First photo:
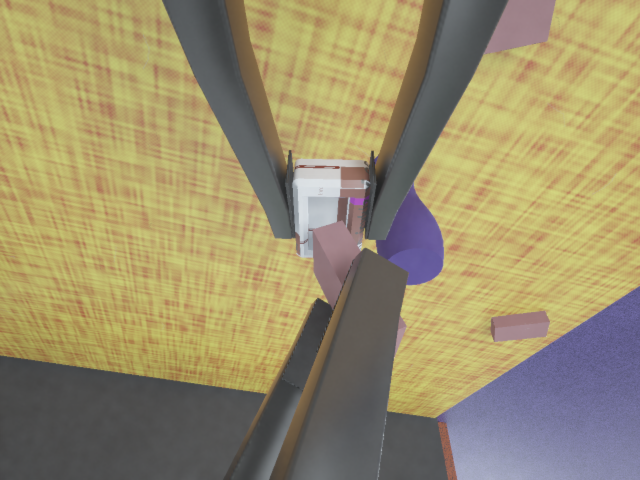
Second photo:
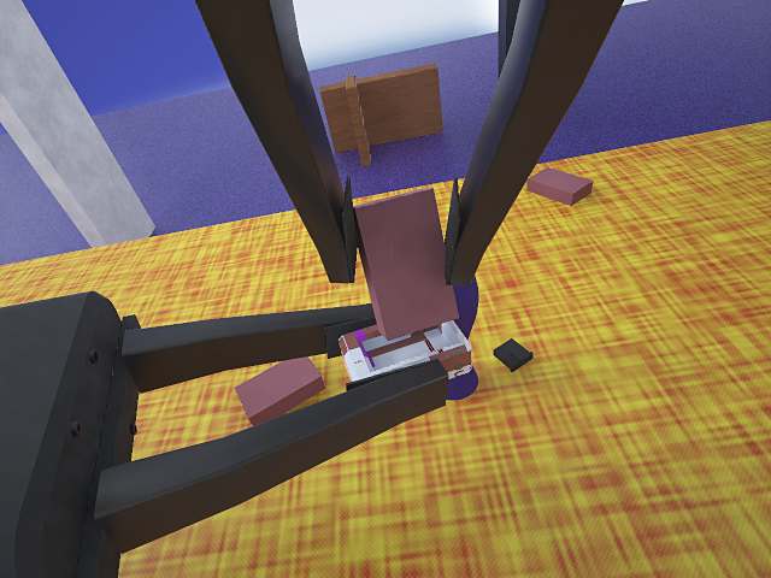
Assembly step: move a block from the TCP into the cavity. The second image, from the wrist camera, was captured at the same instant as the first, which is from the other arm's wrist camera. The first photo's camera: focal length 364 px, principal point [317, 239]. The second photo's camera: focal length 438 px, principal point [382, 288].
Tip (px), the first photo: [326, 247]
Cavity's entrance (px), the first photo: [327, 229]
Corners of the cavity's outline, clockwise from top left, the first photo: [306, 199], [350, 200], [344, 254], [307, 253]
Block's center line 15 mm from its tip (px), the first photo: [339, 271]
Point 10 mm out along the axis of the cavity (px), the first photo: [326, 245]
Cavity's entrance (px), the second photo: [406, 339]
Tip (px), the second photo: [418, 325]
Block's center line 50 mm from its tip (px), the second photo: [392, 211]
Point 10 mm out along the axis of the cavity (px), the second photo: [404, 323]
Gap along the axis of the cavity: 6.4 mm
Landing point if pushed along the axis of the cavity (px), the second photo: [419, 335]
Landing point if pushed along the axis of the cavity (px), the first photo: [326, 237]
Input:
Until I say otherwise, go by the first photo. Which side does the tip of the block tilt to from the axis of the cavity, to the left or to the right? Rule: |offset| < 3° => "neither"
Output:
Left
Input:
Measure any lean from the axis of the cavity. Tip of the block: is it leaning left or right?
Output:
Left.
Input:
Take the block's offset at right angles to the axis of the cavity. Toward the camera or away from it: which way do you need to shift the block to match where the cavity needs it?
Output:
Toward
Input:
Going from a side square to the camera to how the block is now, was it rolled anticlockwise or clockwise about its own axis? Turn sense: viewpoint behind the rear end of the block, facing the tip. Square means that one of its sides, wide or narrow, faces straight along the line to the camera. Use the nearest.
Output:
Clockwise
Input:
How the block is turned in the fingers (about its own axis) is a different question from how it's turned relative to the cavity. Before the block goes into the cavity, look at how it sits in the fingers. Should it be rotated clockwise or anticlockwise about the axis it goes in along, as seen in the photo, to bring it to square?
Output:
It should be rotated clockwise.
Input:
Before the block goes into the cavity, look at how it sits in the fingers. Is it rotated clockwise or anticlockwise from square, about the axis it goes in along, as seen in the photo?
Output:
It's rotated anticlockwise from square.
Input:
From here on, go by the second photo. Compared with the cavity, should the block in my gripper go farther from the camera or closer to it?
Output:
It should go closer to the camera.
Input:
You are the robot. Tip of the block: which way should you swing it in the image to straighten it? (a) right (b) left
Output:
b
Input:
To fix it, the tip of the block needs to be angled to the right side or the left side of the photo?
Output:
It needs to be angled to the left side.
